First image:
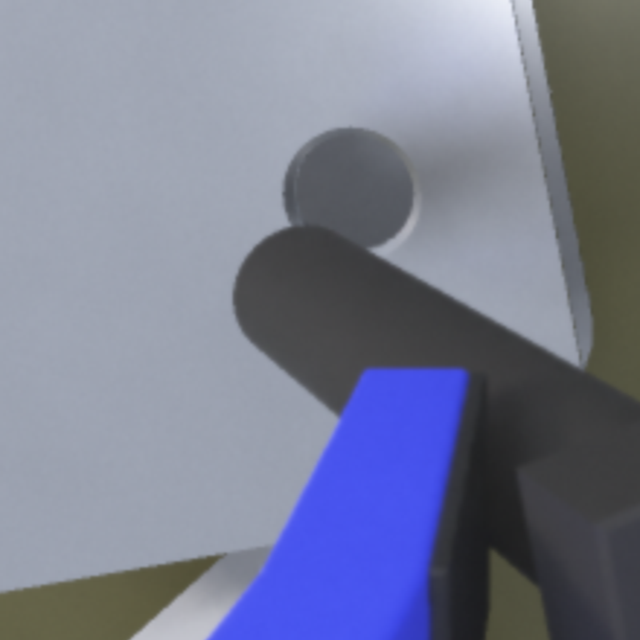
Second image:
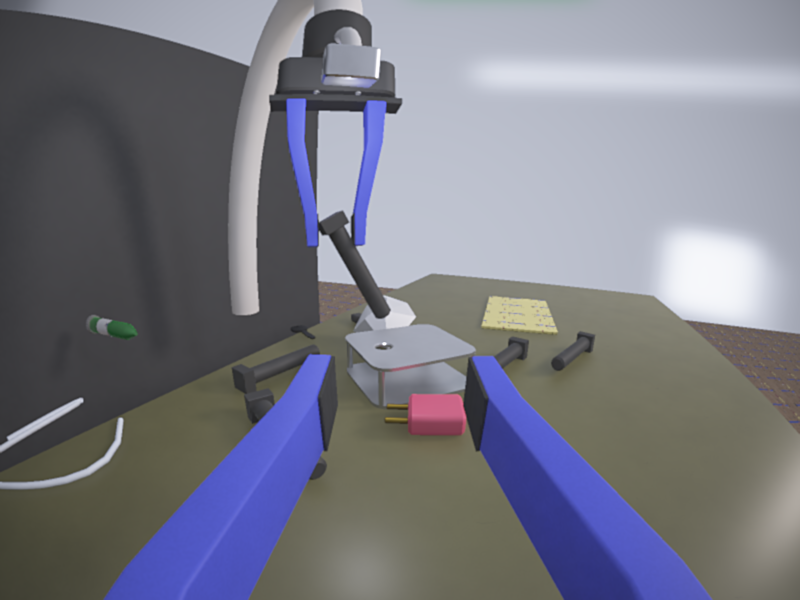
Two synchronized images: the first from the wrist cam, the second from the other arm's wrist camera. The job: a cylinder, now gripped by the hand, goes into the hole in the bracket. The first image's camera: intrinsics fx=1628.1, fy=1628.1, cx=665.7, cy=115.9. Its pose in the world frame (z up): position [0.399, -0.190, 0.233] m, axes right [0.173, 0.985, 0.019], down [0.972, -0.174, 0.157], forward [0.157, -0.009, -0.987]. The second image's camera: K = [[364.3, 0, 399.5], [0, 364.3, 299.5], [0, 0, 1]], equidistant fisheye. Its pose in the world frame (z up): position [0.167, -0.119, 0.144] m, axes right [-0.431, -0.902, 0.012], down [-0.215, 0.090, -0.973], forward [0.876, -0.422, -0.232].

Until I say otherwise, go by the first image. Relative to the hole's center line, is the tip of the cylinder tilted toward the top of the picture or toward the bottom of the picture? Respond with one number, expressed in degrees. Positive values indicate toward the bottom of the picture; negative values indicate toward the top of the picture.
1
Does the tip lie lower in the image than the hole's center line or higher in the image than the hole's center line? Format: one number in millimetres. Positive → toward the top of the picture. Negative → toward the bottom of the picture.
-5
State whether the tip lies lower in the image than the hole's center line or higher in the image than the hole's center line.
Lower
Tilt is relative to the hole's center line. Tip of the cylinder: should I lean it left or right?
Right.
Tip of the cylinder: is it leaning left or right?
Left.
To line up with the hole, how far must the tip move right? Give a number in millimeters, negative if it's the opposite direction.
2
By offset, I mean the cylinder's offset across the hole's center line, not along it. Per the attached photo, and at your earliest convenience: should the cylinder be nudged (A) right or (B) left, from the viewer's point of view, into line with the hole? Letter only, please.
A
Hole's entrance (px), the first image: (352, 195)
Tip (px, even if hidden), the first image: (295, 288)
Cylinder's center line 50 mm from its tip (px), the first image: (478, 415)
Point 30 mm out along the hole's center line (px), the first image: (303, 253)
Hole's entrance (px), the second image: (383, 346)
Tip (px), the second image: (384, 315)
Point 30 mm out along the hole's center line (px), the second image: (383, 312)
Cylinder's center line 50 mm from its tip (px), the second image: (355, 264)
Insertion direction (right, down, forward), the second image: [-0.01, 0.97, 0.23]
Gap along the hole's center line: 26 mm
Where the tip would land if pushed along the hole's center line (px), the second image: (384, 344)
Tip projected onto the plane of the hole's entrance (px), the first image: (338, 234)
